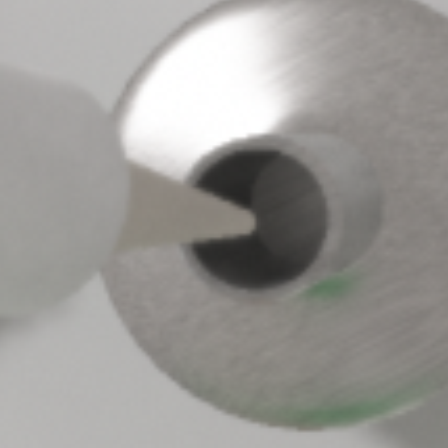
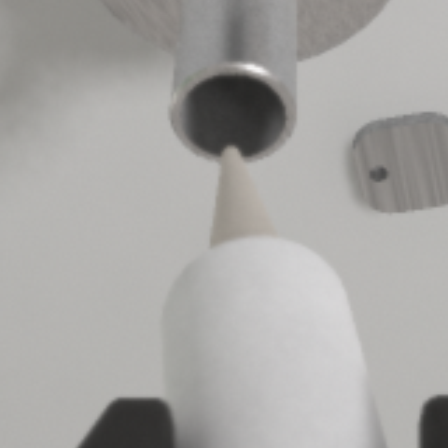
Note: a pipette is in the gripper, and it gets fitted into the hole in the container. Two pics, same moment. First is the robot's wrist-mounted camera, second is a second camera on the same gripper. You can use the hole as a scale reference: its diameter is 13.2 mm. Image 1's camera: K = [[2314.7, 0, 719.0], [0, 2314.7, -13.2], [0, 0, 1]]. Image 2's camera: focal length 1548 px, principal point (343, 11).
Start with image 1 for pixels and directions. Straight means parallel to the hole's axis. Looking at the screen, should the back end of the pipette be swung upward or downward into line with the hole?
downward

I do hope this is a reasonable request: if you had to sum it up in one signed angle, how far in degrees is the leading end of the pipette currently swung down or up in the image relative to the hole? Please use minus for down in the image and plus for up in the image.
-5°

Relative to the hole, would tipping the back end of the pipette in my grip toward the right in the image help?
Yes

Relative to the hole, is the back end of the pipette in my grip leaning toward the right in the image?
No

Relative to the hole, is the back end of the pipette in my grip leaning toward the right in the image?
No
